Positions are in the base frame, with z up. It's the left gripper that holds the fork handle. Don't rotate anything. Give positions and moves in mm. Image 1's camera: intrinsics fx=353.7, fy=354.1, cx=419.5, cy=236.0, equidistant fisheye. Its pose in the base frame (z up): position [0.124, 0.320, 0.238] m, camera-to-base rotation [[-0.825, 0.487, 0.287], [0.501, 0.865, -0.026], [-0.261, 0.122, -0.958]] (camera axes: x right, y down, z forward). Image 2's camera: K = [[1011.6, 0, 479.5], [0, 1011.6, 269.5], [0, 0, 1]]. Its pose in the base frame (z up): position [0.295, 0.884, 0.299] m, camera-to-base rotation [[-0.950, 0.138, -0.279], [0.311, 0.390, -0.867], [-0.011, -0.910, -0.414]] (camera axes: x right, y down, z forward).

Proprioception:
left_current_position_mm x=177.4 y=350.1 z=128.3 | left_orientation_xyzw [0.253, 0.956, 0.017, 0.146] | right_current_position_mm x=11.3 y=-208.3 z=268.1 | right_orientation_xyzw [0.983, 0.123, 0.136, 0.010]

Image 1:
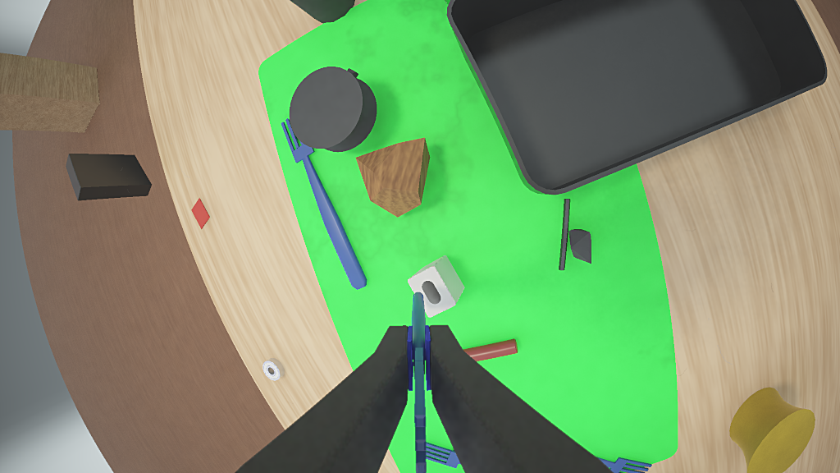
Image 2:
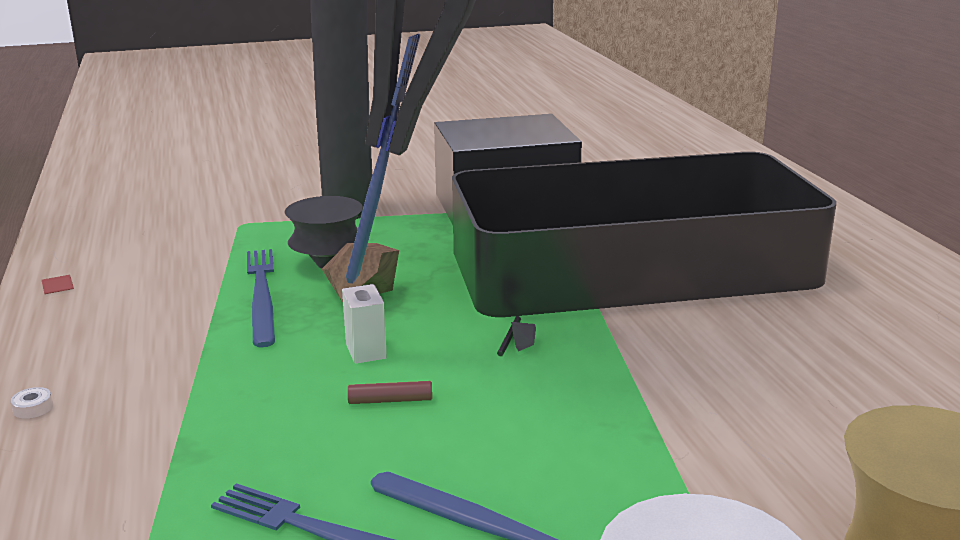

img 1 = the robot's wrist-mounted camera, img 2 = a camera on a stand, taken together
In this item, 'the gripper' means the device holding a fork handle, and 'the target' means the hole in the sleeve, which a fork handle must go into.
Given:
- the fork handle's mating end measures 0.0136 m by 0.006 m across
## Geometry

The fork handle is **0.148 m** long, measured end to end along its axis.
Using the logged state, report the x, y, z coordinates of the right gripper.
x=11.3 y=-208.3 z=268.1

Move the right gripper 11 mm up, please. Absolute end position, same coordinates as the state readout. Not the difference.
x=11.3 y=-208.3 z=279.1

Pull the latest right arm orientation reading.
[0.983, 0.123, 0.136, 0.010]
